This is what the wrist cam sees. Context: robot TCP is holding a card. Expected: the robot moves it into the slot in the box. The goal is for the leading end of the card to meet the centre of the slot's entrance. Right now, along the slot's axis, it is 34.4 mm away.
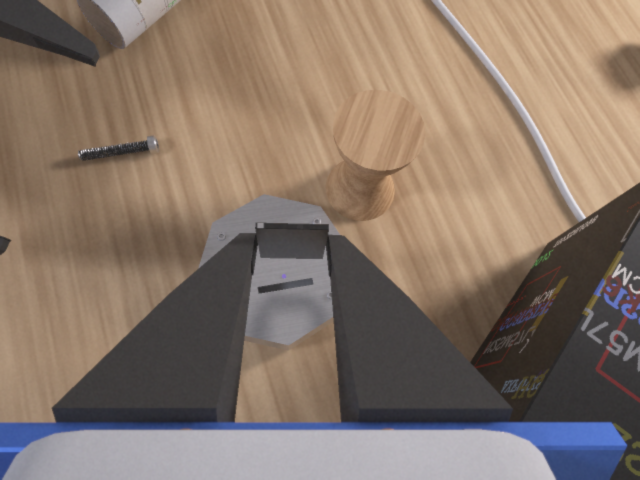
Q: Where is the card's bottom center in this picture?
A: (291, 256)
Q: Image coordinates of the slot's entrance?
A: (285, 285)
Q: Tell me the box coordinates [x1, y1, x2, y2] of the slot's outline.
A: [257, 277, 313, 293]
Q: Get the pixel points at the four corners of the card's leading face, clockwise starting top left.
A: (260, 253), (322, 254), (322, 259), (260, 258)
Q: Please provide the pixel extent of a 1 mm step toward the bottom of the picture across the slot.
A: 2.2
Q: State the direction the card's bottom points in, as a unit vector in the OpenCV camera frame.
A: [-0.06, 0.34, 0.94]
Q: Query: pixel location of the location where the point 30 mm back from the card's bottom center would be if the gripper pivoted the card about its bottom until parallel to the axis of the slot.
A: (292, 228)
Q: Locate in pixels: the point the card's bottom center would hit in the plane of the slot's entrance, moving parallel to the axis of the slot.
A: (291, 279)
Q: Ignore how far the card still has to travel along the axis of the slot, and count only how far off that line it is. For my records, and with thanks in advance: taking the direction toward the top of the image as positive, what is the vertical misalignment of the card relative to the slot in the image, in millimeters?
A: +3.0 mm
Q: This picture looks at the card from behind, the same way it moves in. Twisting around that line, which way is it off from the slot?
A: Clockwise.
